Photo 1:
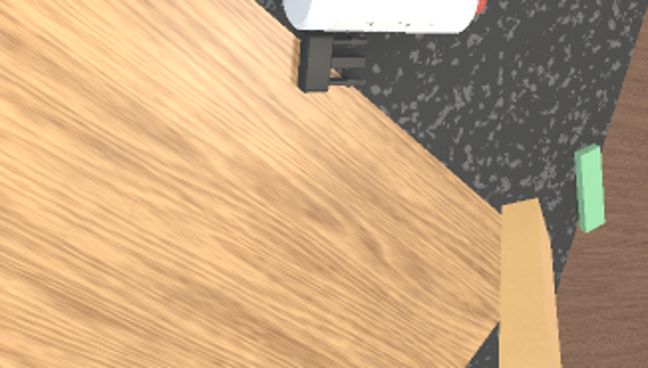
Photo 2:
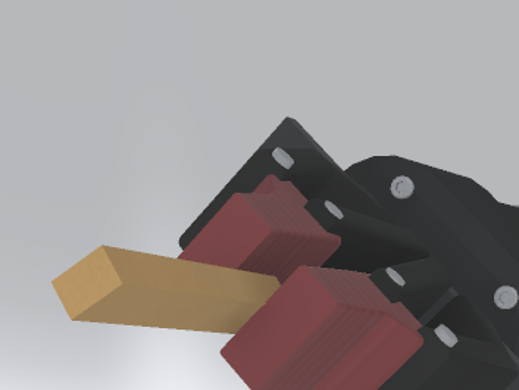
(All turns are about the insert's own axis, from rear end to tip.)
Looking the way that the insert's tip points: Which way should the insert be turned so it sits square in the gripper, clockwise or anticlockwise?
Clockwise
